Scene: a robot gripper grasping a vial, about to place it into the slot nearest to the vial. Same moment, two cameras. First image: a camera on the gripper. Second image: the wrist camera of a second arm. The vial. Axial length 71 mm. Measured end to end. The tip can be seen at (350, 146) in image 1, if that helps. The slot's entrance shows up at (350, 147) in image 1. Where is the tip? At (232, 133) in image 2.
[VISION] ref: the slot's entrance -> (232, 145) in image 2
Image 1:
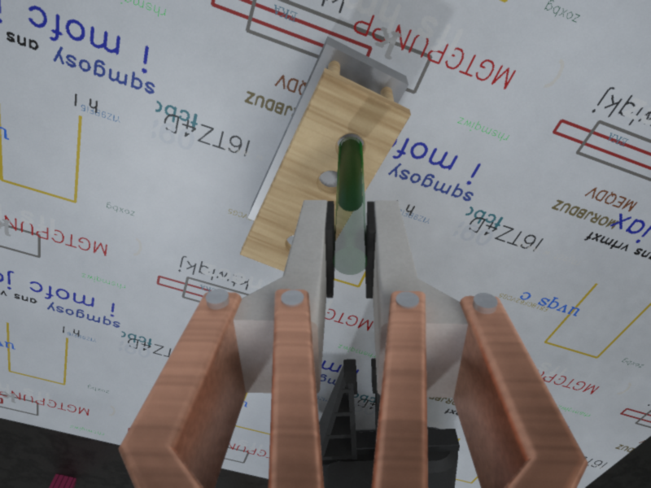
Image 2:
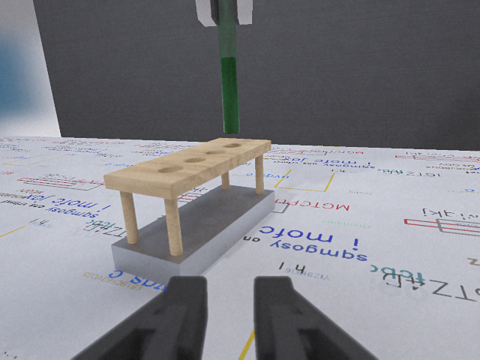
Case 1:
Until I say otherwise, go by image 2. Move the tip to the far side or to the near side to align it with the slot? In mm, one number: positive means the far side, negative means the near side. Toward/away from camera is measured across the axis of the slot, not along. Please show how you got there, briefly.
Image 2: tip at (232, 133), slot at (232, 145)
Image 1: tip at (350, 146), slot at (350, 147)
Let g be the gap along the axis, d the offset away from image 2's camera, and s the offset to the right in image 2
s ≈ 0.3 mm
In image 2 it looks 7.0 mm out along the axis: 0.98 g + 0.19 d = 7.0
In image 1 it looks -0.1 mm out along the axis: 0.42 g - 0.9 d - 0.07 s = -0.1
Solving: g = 6.5 mm, d = 3.1 mm
Final answer: -3.1
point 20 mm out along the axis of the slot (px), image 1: (350, 171)
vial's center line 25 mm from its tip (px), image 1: (350, 178)
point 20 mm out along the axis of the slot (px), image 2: (230, 109)
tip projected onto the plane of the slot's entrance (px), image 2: (232, 144)
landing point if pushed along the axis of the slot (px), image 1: (350, 139)
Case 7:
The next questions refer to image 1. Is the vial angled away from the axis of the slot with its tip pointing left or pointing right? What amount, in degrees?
0°
